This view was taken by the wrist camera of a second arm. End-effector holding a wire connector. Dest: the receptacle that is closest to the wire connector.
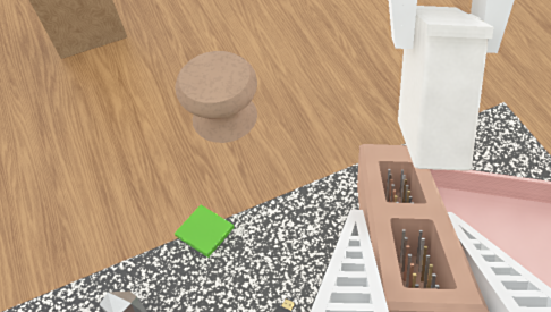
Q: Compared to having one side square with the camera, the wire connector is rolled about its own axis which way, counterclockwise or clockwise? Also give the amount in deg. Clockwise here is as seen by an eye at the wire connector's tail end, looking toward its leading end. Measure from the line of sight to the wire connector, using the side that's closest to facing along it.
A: 10° counterclockwise
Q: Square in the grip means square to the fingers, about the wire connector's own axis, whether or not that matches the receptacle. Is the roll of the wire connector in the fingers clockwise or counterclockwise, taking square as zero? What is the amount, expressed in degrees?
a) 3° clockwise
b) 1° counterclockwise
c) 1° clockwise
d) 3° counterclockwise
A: d
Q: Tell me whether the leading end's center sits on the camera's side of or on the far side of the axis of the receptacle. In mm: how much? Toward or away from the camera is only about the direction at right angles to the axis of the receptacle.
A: 0 mm
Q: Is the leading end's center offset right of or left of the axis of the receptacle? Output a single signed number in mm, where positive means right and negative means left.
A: 0
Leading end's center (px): (430, 143)
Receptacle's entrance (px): (419, 249)
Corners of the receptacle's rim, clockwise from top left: (389, 217), (432, 219), (458, 289), (403, 287)
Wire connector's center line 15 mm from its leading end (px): (437, 73)
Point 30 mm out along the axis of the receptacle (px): (432, 123)
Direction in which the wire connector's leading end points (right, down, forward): [-0.05, 0.94, 0.34]
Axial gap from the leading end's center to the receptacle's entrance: 26 mm
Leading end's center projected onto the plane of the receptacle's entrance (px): (419, 249)
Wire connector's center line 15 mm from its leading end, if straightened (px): (437, 73)
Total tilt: 0°
